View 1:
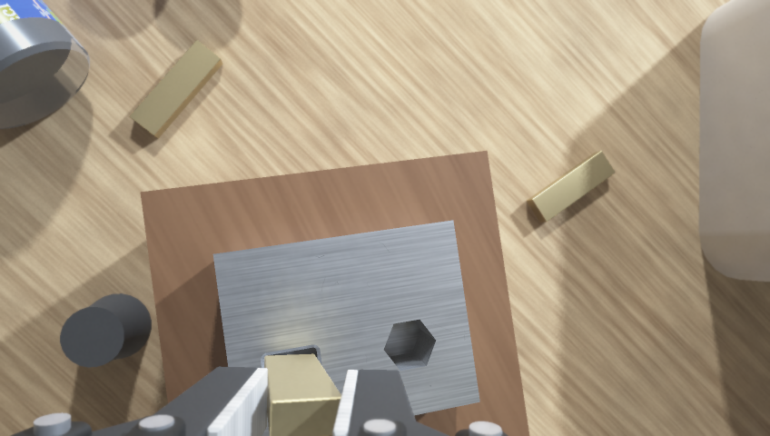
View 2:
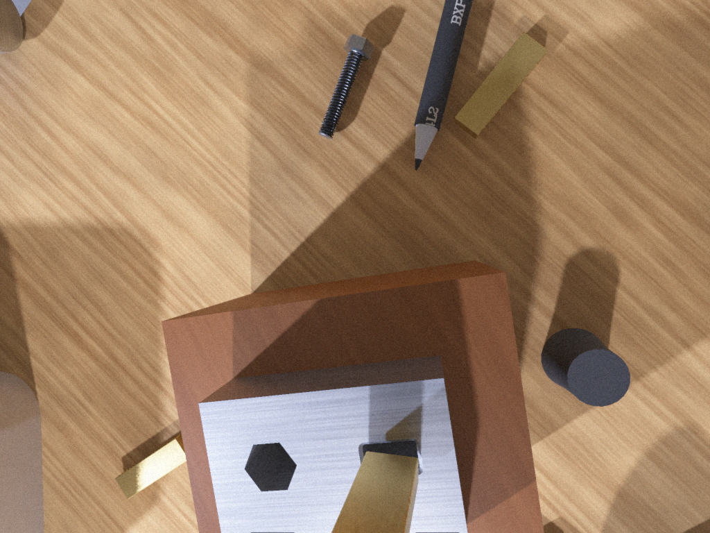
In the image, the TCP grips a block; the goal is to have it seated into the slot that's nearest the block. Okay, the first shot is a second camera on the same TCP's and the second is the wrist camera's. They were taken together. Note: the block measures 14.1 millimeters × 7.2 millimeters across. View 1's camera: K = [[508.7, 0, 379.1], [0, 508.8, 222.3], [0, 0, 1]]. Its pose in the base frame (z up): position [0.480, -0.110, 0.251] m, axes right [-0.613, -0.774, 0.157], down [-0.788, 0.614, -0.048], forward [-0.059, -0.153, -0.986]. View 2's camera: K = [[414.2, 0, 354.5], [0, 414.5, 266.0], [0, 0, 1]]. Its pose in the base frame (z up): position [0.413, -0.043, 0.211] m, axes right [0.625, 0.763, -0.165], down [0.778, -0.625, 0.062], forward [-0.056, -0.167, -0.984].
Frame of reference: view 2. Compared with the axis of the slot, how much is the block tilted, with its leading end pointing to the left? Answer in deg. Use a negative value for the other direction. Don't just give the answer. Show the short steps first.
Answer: Leading end at (391, 466)
20 mm back along its center line: (376, 517)
If it were straight, that would be at (384, 516)
The difference has a component of 7.8 px to the left
At about 4.62 px/mm, that's 7.8 / 4.62 = 1.7 mm
Its tail end leans asin(1.7 / 20) = 5° that way, so its leading end points to the right
Answer: -5
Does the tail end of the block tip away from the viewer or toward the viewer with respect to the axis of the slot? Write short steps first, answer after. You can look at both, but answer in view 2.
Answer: If it were straight, the block would be seen about 30° from end-on
It's seen about 32° from end-on
Its tail end leans 32 - 30 = 2° away from the viewer, so its leading end points toward the viewer
Answer: Away
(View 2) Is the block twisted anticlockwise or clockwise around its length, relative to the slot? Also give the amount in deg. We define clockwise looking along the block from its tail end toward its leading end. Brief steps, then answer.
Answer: Across its leading end, its midline runs from (366, 463) to (418, 470)
Matched to the slot, that would run from (366, 467) to (418, 466)
So it's rolled about 9° clockwise
Answer: Clockwise, 9°
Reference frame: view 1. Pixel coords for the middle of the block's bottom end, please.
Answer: (289, 367)
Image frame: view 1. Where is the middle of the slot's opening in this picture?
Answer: (292, 366)
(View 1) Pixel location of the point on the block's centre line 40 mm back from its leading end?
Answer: (303, 407)
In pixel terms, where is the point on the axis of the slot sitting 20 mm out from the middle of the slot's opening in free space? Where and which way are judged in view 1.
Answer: (291, 384)
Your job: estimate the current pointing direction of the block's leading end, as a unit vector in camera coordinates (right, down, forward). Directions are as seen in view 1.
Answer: [-0.24, 0.07, 0.97]
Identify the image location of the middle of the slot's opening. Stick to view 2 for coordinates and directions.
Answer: (390, 458)
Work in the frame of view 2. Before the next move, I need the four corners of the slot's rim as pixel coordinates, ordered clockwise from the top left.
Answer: (361, 446), (415, 442), (420, 471), (366, 474)
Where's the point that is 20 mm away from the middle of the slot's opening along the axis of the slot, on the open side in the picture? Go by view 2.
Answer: (383, 504)
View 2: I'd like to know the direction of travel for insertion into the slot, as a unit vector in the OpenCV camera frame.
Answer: [0.16, -0.06, 0.98]
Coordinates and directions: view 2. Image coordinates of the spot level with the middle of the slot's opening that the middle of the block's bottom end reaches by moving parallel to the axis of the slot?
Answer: (392, 460)
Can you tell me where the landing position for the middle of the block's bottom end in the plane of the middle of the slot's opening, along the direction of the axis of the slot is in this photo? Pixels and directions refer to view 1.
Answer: (289, 364)
